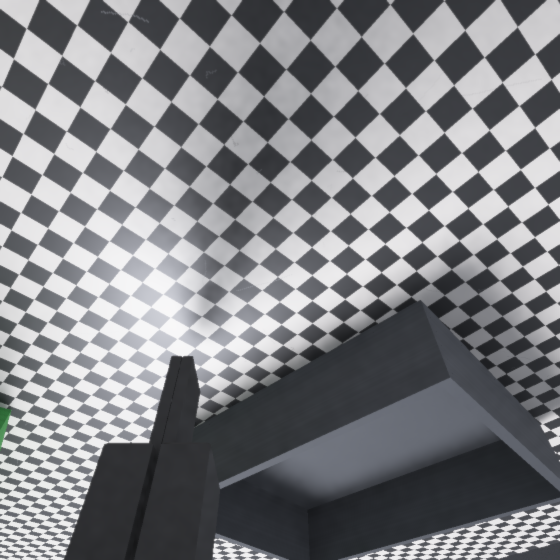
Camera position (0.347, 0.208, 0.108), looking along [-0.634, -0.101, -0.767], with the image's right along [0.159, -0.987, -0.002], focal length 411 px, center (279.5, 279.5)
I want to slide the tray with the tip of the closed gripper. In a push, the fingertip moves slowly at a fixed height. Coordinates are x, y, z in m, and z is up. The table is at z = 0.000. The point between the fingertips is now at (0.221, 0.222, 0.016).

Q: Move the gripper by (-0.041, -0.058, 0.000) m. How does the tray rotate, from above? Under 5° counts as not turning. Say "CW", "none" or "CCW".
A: none

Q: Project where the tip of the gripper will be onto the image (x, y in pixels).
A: (318, 444)

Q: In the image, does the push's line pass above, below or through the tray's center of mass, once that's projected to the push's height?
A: Through it
